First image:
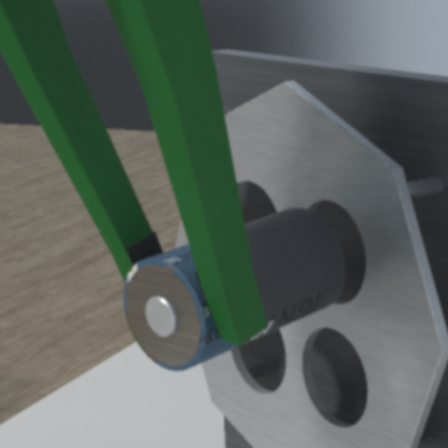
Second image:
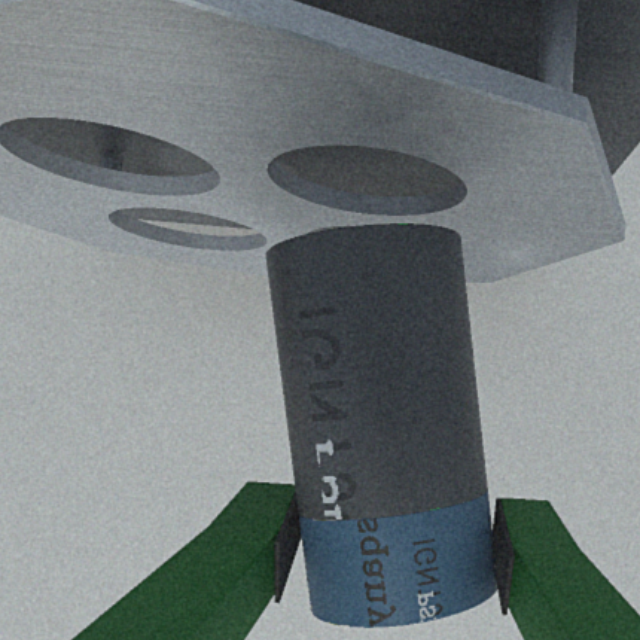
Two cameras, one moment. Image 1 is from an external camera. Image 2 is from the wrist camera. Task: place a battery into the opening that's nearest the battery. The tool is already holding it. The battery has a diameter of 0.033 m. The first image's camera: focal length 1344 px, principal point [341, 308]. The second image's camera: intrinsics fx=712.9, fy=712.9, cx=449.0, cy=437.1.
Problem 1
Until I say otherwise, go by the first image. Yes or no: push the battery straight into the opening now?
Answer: No. Swing the battery's rear end 6.1° up in the image and 9.0° away from the camera, pivoting on its tip. Then guide it straight in.
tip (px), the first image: [305, 258]
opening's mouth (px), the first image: [331, 252]
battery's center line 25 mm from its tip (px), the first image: [250, 280]
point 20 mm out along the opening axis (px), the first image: [281, 264]
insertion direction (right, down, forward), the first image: [0.77, -0.20, 0.61]
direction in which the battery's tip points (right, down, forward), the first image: [0.63, -0.29, 0.72]
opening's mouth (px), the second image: [368, 185]
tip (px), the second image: [364, 246]
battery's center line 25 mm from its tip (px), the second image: [381, 392]
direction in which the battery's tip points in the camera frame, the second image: [-0.11, -0.99, -0.07]
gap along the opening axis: 10.3 mm
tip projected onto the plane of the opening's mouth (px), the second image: [368, 185]
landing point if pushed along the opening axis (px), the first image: [331, 252]
